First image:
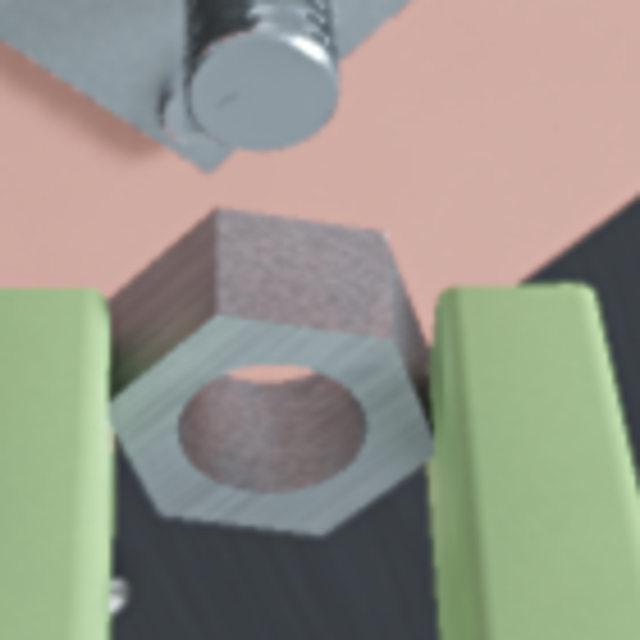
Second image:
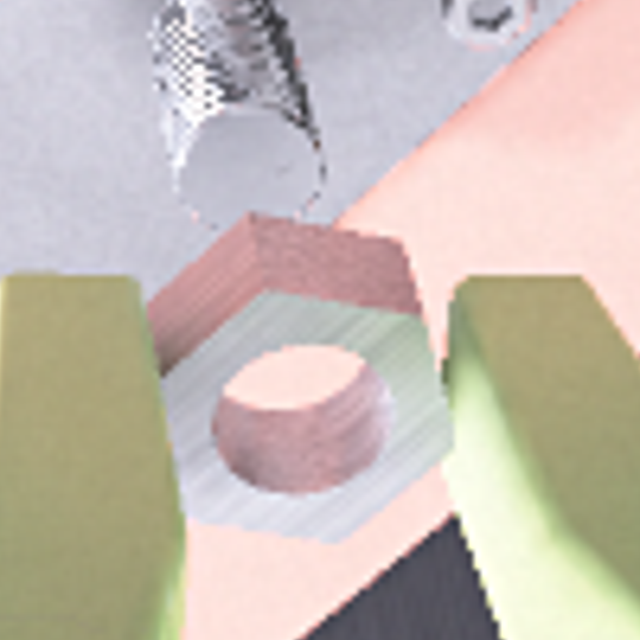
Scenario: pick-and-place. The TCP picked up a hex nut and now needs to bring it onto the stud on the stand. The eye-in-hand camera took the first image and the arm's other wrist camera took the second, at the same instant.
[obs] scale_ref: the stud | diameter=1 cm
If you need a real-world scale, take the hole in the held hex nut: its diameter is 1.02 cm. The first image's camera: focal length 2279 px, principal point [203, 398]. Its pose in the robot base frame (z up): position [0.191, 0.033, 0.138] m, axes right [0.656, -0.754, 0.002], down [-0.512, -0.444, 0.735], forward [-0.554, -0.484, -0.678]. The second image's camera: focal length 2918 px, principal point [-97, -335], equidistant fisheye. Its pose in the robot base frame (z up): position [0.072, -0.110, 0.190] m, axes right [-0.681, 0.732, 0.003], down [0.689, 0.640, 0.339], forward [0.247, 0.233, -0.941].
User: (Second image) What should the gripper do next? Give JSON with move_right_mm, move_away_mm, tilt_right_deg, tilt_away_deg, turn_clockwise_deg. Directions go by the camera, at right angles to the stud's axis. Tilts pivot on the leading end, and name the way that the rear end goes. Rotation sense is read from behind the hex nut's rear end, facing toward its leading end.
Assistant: {"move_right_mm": 0.0, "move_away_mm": 0.0, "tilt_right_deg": 0, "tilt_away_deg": 0, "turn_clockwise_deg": 0}
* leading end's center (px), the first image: [268, 318]
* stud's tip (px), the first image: [262, 96]
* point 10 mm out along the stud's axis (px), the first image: [265, 206]
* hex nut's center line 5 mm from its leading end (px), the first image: [270, 383]
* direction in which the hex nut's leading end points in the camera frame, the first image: [0.00, -0.73, 0.68]
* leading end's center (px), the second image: [286, 338]
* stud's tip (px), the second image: [250, 174]
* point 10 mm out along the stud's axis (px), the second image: [267, 255]
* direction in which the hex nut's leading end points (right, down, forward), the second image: [0.00, -0.35, 0.94]
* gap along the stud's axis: 19.3 mm
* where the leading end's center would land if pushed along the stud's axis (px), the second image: [250, 174]
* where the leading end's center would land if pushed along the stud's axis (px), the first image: [262, 96]
